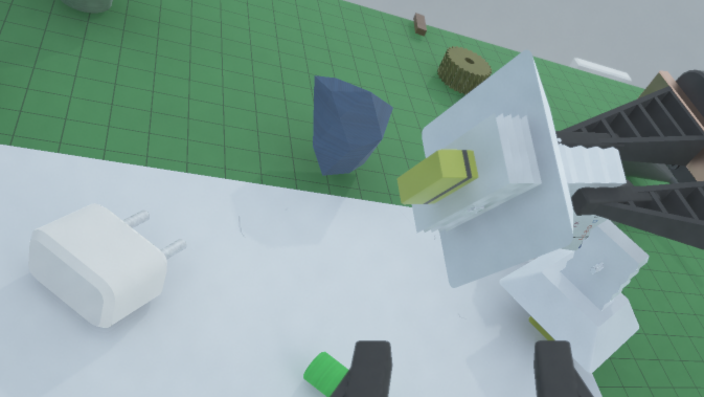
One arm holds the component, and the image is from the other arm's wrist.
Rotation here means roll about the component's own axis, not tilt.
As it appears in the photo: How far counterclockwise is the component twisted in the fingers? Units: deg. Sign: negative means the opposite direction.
-22
